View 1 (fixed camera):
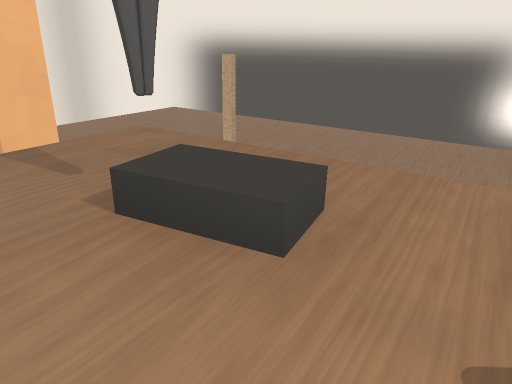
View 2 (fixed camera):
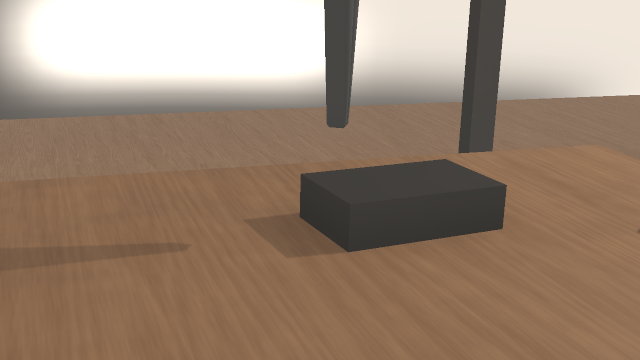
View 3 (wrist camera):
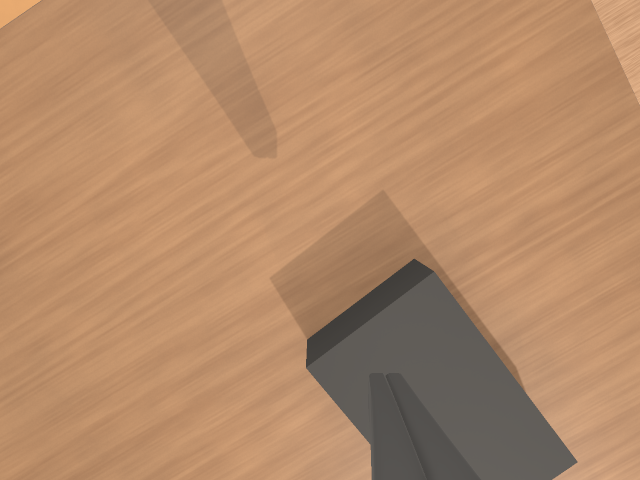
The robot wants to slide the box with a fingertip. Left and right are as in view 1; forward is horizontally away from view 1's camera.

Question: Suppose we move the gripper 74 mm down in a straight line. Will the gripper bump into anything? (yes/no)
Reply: yes
